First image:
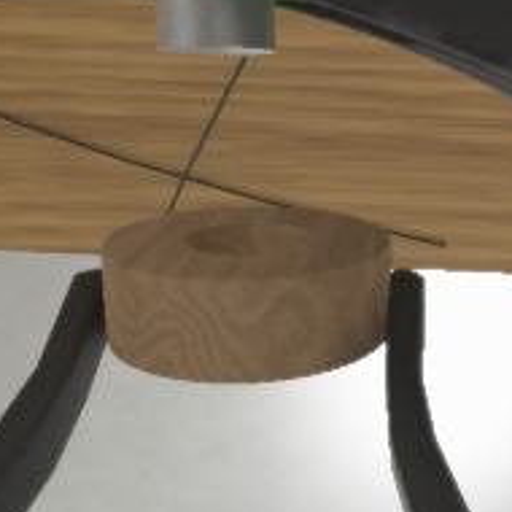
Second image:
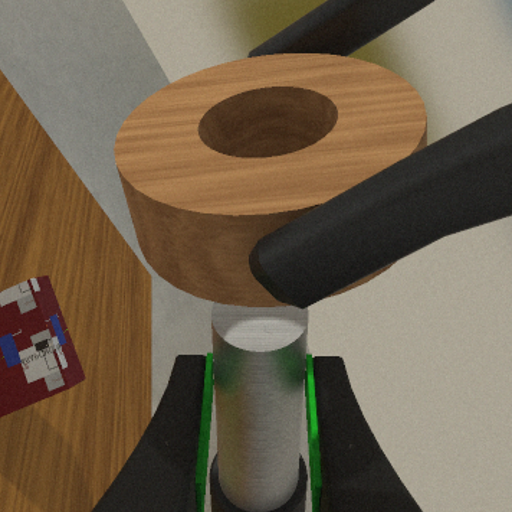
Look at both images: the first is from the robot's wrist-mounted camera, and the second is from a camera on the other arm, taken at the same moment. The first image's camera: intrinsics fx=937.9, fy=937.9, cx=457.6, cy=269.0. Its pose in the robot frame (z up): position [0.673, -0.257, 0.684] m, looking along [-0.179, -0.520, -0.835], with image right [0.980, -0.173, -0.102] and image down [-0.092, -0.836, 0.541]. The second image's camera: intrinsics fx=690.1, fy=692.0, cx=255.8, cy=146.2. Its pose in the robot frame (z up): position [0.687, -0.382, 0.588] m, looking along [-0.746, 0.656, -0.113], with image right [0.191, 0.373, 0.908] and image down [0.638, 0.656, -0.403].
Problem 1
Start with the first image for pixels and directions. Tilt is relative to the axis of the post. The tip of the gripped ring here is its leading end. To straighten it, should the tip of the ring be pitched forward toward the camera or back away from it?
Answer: The tip should be pitched back away from the camera.
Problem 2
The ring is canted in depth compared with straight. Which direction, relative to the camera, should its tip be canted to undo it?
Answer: Away from the camera
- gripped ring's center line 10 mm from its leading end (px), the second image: (270, 140)
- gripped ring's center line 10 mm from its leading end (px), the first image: (252, 307)
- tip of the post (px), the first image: (217, 51)
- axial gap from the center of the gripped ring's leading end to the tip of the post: 25.0 mm
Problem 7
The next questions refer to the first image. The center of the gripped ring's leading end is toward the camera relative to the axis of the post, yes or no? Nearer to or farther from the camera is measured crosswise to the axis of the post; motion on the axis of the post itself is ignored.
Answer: yes
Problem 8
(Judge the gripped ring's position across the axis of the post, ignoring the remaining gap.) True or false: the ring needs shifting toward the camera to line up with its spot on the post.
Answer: False
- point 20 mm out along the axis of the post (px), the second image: (260, 214)
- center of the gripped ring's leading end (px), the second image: (279, 204)
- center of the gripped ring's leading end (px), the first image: (250, 238)
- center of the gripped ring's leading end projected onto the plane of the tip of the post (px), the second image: (275, 332)
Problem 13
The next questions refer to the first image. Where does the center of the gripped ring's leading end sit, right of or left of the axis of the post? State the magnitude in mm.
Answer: right, 3.5 mm
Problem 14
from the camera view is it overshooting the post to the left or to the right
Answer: to the right
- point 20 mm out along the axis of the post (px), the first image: (223, 200)
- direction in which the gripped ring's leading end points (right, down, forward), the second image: [0.13, 0.84, 0.52]
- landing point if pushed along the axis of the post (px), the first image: (244, 49)
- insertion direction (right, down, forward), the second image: [0.00, 0.83, 0.55]
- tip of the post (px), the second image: (259, 312)
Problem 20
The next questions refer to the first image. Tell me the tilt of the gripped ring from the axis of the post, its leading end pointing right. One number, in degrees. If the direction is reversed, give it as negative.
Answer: 0
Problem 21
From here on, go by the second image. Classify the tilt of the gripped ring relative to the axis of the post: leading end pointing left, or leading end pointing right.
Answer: right
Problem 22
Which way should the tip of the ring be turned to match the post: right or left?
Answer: Left
